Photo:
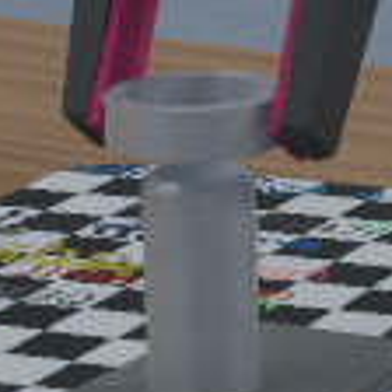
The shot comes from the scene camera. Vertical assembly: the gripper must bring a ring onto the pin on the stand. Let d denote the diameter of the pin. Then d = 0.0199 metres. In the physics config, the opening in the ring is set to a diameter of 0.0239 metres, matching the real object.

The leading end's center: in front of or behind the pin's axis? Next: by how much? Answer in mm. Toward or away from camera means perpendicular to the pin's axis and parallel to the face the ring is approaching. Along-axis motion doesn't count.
Can't tell exactly from this view: probably between 3.0 mm in front and 8.0 mm behind. I'd look again from closer, or from another side.
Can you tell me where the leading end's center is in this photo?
(196, 141)
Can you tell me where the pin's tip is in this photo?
(197, 171)
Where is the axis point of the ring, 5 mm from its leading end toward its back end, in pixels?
(195, 114)
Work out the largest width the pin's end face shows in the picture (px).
94 px
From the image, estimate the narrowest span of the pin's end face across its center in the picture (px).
23 px
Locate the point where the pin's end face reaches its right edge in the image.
(245, 169)
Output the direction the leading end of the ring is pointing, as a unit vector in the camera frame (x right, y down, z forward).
[0.02, 0.99, 0.15]
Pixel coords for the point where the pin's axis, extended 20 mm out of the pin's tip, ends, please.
(194, 59)
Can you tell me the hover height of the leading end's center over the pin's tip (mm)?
5.3 mm
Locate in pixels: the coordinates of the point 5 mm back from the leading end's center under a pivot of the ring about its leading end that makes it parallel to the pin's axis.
(195, 114)
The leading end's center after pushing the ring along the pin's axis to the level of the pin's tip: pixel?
(197, 171)
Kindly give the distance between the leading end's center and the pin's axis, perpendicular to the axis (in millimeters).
0.0 mm
